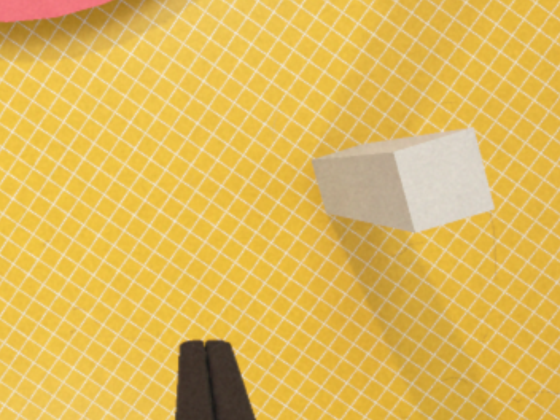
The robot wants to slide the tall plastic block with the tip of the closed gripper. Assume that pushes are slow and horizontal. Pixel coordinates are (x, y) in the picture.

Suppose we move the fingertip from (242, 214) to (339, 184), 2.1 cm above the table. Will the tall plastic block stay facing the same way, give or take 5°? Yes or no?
Yes

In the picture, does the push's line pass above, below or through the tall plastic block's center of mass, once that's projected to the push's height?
Through it

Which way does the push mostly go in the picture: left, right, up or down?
right
